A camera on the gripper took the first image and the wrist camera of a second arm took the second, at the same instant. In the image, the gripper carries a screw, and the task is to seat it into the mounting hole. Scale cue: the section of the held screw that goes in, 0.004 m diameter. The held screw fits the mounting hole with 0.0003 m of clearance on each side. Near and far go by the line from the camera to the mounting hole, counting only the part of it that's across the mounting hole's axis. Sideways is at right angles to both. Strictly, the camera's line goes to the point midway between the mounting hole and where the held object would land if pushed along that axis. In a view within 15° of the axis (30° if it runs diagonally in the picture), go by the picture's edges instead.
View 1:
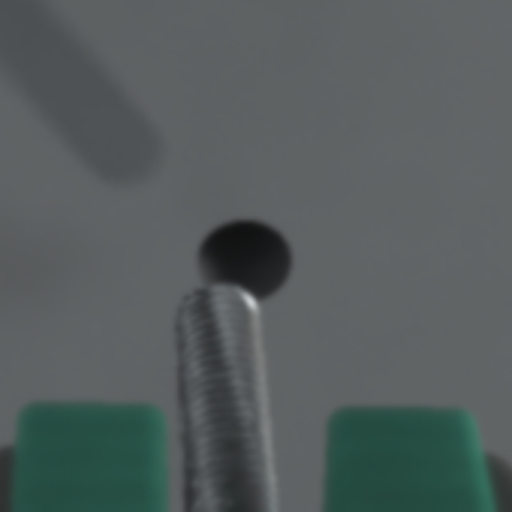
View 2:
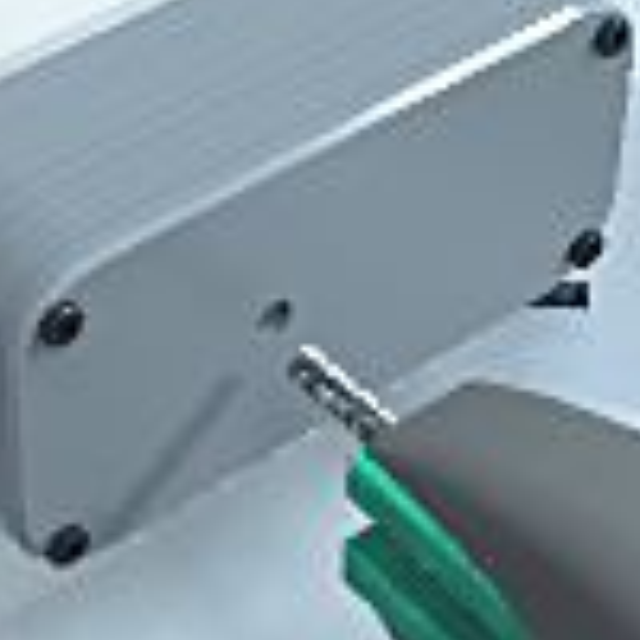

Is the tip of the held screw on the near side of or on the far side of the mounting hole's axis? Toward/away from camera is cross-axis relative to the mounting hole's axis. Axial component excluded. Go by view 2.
far side
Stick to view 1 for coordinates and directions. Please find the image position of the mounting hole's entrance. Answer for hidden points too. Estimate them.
[244, 261]
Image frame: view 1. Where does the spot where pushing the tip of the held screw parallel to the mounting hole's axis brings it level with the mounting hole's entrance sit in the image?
[212, 253]
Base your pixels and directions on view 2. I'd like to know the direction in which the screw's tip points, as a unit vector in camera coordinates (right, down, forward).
[-0.61, -0.47, 0.64]
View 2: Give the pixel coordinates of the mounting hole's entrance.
[274, 320]
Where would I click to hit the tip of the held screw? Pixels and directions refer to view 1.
[216, 317]
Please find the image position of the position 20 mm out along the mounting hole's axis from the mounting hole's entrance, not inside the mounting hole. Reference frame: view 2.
[403, 436]
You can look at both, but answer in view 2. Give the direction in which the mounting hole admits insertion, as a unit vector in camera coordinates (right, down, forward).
[-0.61, -0.47, 0.64]
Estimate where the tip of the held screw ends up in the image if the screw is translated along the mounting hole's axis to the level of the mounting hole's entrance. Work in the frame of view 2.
[270, 333]
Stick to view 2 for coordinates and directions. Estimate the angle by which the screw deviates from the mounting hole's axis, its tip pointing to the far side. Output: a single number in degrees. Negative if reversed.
0
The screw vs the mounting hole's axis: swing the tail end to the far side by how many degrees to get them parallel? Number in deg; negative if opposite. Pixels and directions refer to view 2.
0
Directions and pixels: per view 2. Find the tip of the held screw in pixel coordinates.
[300, 360]
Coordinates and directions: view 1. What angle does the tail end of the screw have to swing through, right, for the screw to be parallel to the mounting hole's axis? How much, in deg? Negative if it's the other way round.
0
